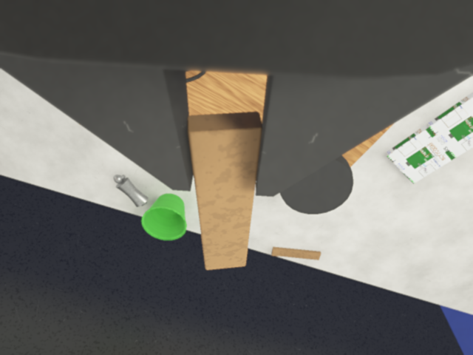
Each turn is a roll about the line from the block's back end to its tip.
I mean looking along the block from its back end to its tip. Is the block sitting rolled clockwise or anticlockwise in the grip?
anticlockwise
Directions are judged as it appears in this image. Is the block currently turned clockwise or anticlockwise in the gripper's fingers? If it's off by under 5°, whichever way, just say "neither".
anticlockwise
